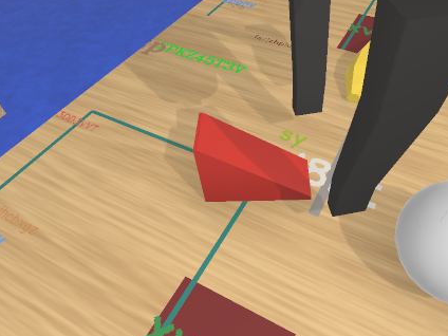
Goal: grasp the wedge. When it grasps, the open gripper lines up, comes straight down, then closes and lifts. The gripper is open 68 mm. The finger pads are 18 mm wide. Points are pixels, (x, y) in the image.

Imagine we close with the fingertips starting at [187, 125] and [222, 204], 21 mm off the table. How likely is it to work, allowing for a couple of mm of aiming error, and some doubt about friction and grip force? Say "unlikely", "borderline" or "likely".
borderline
